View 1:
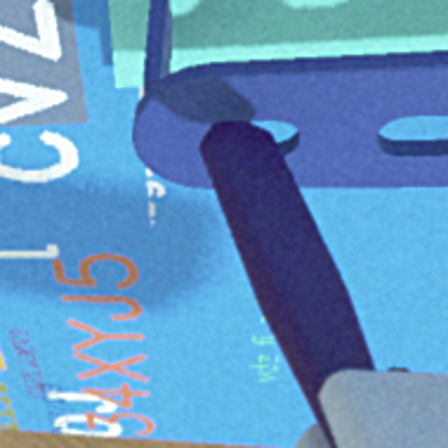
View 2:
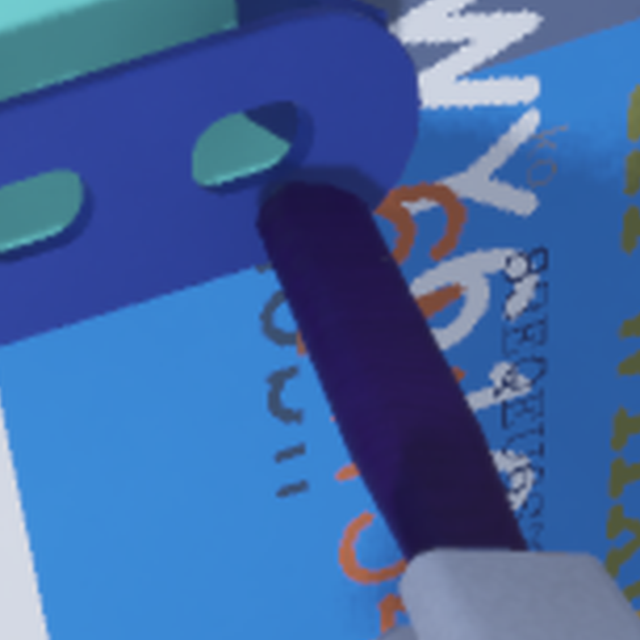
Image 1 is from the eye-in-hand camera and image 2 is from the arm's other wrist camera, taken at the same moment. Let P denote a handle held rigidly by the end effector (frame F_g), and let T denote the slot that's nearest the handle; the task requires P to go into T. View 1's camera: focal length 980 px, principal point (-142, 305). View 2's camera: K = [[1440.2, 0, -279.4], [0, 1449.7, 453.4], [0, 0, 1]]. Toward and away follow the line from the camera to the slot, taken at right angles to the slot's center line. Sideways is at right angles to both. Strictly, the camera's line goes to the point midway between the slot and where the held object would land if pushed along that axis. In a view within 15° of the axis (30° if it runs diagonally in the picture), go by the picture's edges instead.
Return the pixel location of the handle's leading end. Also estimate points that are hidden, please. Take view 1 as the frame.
(230, 131)

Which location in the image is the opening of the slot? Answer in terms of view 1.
(253, 141)

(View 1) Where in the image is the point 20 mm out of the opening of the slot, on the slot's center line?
(252, 233)

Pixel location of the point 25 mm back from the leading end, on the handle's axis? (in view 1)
(271, 226)

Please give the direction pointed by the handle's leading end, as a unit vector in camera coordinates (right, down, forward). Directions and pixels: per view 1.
[0.03, -0.69, 0.73]

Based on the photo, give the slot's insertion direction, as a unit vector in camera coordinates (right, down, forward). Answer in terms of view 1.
[0.22, -0.83, 0.52]

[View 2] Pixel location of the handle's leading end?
(302, 197)

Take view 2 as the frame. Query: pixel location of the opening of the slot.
(253, 148)

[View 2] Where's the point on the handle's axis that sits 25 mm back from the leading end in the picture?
(366, 337)

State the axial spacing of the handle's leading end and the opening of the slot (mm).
3 mm

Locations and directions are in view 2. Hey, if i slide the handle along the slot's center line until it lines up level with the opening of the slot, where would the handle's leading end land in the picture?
(287, 188)

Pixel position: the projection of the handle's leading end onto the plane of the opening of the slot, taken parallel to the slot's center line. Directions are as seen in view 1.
(231, 116)

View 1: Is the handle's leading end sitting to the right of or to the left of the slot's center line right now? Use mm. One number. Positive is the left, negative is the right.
4

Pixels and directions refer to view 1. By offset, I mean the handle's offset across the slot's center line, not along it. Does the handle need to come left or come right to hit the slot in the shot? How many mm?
Right, 4 mm

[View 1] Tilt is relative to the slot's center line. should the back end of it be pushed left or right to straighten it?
left

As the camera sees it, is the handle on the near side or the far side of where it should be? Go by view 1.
the near side

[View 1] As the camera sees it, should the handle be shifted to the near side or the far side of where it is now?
the far side

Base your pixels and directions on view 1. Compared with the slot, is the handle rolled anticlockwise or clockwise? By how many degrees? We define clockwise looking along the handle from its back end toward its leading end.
Clockwise, 14°

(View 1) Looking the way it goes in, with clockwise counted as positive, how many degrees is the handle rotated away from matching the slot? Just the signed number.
+14

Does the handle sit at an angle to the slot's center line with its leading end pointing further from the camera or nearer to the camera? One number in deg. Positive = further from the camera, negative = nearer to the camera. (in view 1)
11

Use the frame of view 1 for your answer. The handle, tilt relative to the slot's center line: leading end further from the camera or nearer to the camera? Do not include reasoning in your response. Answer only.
Further
